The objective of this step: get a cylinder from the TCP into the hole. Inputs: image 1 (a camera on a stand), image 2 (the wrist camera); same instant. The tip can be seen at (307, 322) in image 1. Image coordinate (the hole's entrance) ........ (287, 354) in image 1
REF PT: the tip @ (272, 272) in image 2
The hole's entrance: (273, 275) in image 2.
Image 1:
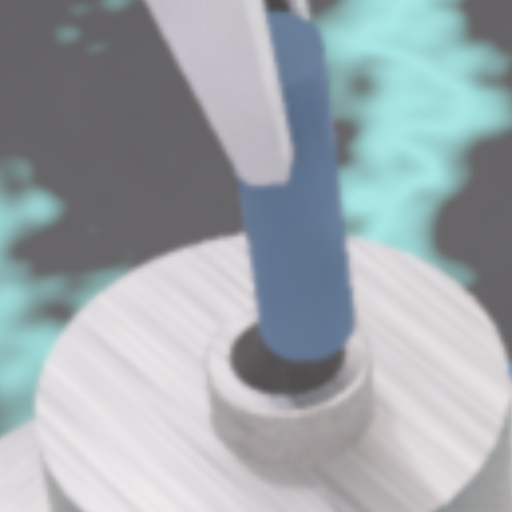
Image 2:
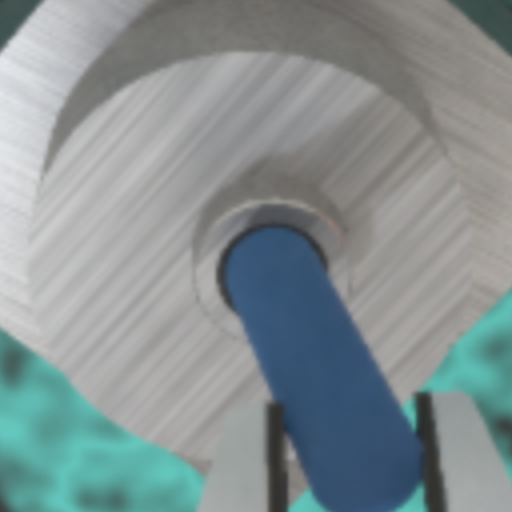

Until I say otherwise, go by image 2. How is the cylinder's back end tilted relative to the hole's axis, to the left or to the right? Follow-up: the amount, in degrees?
right, 8 degrees
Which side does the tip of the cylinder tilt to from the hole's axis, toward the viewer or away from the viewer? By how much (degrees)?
0 degrees
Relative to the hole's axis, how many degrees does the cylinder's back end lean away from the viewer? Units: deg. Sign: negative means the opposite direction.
0
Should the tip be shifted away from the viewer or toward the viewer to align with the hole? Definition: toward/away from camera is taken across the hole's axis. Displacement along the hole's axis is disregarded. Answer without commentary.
away
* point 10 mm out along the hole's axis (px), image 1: (281, 289)
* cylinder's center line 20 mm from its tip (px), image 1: (292, 208)
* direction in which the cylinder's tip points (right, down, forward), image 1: [0.02, 0.64, 0.77]
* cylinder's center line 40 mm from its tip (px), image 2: (352, 439)
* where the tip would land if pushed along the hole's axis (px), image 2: (270, 255)
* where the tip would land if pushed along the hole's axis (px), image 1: (310, 354)
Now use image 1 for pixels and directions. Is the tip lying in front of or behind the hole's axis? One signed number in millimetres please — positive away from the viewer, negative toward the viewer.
0
